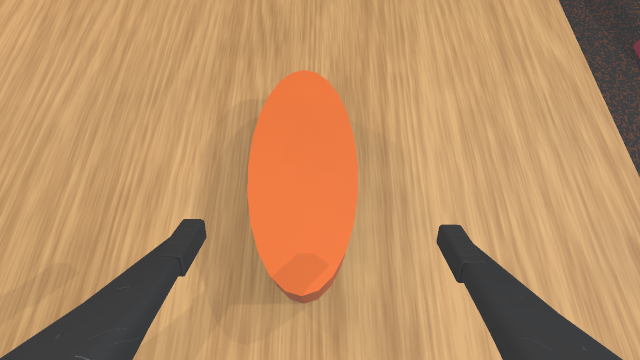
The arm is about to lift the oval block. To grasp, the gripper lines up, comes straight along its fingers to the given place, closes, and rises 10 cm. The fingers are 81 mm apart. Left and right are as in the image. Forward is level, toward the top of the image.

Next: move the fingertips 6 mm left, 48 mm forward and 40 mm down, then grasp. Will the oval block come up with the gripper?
Yes.

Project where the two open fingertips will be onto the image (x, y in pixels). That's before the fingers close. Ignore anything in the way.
(231, 163) and (387, 166)

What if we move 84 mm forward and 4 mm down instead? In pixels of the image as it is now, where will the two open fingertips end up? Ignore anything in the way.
(234, 58) and (407, 62)

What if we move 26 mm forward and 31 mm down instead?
(233, 195) and (408, 199)

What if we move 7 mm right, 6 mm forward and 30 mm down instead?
(243, 235) and (428, 239)

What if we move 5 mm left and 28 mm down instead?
(214, 249) and (405, 253)
